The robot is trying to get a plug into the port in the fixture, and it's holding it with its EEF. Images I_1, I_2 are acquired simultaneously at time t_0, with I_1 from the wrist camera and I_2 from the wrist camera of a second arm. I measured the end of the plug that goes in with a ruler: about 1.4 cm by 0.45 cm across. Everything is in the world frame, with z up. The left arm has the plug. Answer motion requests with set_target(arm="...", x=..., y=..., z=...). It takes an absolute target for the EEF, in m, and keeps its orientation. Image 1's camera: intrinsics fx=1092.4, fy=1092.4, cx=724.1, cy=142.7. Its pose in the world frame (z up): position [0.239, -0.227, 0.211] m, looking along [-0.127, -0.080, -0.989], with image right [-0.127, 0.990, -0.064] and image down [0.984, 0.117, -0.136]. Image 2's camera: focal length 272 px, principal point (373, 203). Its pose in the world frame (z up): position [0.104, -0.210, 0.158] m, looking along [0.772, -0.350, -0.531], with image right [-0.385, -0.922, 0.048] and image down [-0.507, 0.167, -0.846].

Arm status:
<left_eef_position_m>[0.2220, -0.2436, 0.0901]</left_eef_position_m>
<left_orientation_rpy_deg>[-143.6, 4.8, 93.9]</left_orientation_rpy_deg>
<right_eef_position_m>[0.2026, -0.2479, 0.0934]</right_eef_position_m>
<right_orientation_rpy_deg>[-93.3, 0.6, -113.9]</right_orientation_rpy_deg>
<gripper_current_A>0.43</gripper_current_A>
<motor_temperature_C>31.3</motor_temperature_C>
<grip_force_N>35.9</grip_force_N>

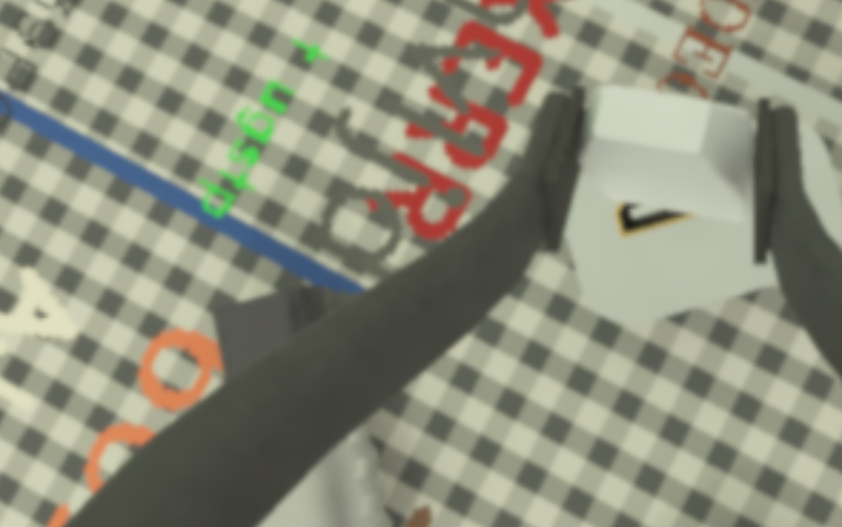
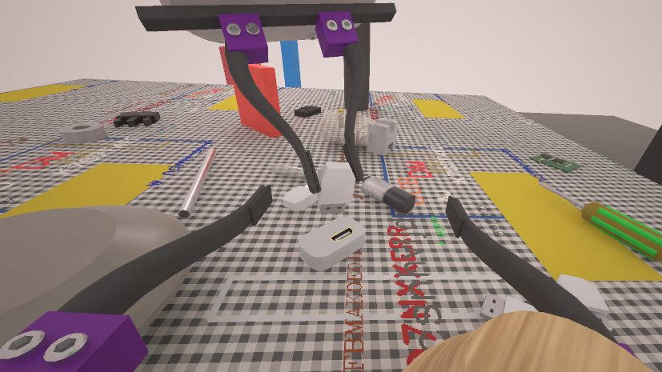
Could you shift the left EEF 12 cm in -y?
set_target(arm="left", x=0.2220, y=-0.3636, z=0.0901)
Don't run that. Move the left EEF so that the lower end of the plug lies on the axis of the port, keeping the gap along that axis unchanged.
set_target(arm="left", x=0.2221, y=-0.2496, z=0.0901)
